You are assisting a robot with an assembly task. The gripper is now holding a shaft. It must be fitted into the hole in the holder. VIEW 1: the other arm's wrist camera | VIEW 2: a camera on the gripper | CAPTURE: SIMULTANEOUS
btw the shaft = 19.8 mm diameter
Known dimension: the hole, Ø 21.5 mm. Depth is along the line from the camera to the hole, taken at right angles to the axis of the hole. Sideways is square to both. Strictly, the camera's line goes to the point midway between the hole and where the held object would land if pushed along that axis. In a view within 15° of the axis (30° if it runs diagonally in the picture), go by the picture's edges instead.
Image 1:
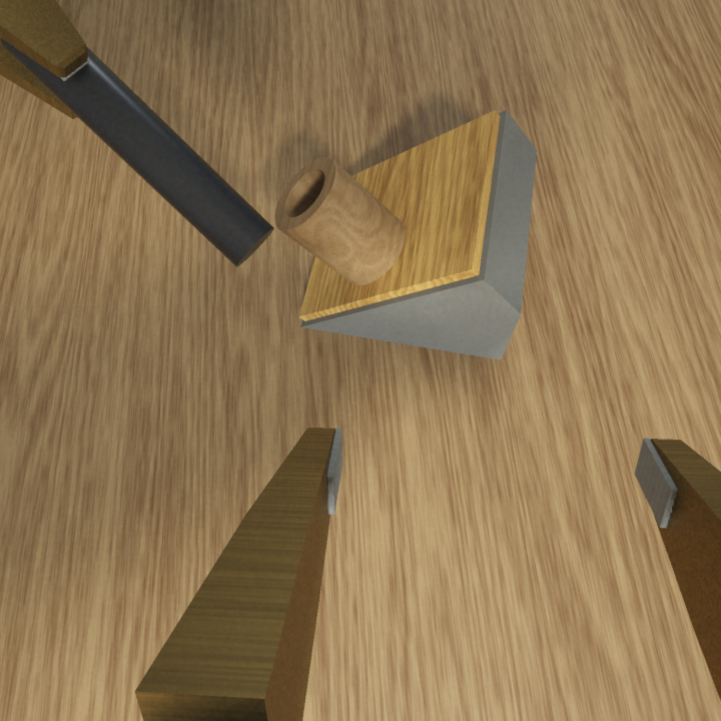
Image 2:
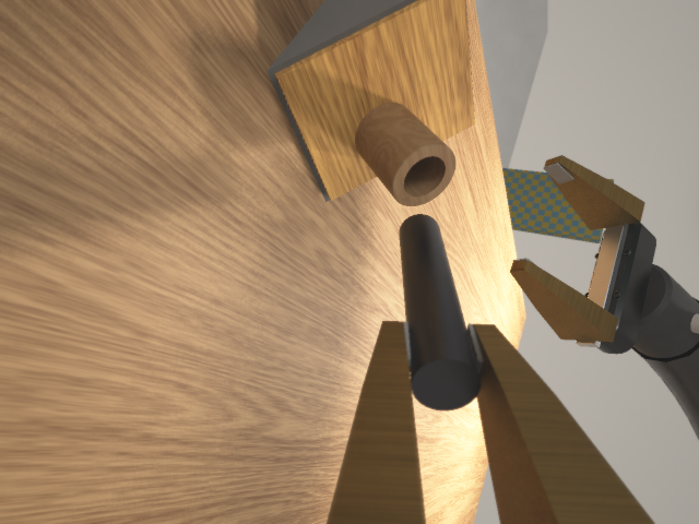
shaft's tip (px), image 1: (255, 247)
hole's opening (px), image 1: (304, 193)
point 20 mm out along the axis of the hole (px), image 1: (264, 160)
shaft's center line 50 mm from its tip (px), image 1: (149, 146)
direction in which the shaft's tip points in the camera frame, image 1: [0.71, 0.68, 0.16]
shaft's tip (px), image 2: (419, 232)
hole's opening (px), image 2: (424, 177)
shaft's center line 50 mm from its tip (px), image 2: (428, 286)
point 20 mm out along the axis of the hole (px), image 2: (448, 202)
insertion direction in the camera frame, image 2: [-0.40, -0.66, 0.64]
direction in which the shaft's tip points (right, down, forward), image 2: [0.06, -0.48, 0.88]
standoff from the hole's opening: 6.5 mm
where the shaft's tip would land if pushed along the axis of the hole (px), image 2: (413, 224)
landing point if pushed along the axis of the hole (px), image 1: (268, 256)
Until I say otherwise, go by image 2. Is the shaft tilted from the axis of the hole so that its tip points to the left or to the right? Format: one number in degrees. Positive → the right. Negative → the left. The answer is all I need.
10.2
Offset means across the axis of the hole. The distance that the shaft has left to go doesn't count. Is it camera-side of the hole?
No.
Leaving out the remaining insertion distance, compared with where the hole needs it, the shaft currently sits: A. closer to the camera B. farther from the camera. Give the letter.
B
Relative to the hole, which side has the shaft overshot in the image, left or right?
Left
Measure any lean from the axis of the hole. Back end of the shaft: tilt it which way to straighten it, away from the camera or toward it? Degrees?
Away from the camera, 30.2°
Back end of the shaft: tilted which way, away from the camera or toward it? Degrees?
Toward the camera, 30.2°
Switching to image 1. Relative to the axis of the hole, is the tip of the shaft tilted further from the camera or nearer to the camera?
nearer
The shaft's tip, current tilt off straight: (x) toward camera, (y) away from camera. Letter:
x
